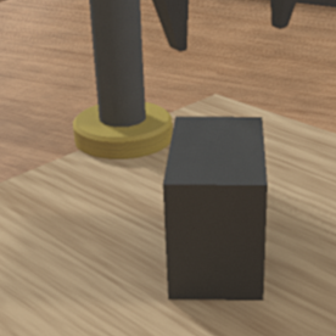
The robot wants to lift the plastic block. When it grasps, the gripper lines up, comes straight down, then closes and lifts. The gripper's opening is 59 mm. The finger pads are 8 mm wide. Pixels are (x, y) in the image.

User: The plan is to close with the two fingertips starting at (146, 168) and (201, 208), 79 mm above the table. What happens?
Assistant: It slips out as the fingers close.
